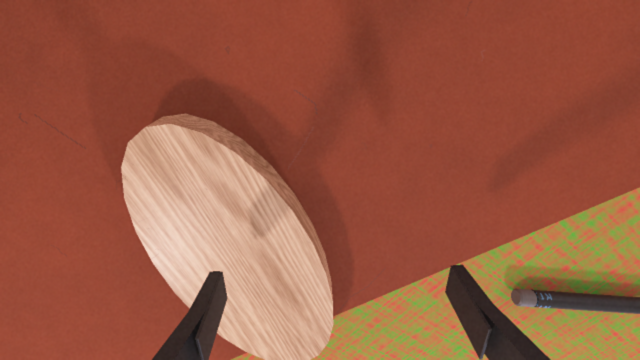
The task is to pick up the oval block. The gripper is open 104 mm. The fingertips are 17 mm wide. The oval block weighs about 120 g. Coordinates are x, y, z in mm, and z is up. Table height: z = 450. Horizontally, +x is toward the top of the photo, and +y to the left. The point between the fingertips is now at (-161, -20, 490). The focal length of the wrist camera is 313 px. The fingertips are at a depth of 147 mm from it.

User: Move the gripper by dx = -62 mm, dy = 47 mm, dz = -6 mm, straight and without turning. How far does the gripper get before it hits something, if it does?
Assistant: All the way

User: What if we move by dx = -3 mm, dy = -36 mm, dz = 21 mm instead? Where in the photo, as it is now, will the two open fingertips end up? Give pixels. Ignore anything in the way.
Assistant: (302, 327) and (551, 319)

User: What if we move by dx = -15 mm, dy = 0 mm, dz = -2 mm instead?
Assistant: (230, 304) and (440, 298)
